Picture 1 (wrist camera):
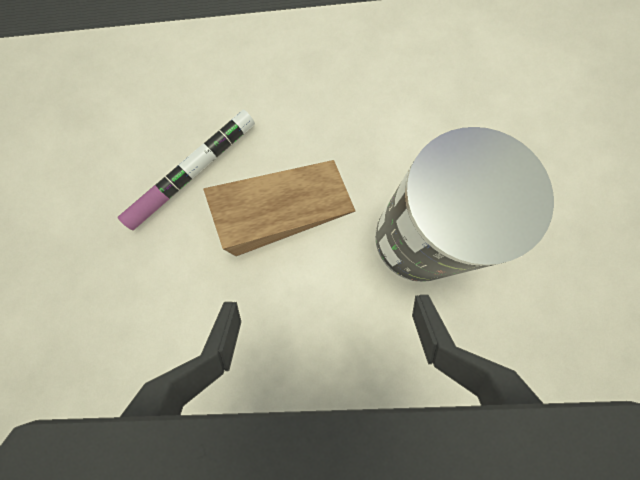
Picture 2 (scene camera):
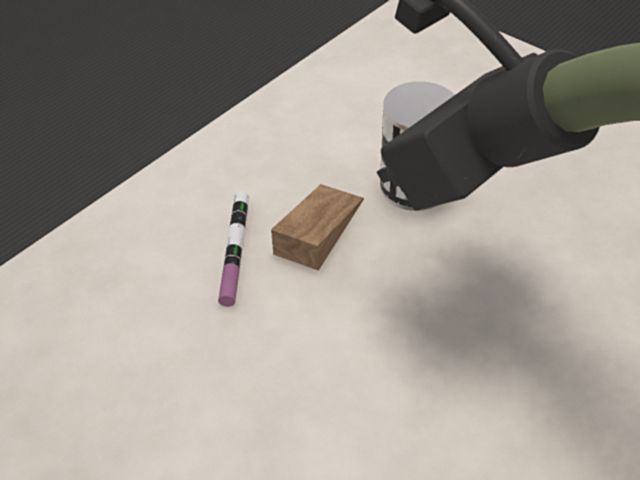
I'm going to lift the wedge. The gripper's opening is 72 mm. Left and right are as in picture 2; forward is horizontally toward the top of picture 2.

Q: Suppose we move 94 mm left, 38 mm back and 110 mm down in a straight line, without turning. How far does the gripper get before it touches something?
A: All the way
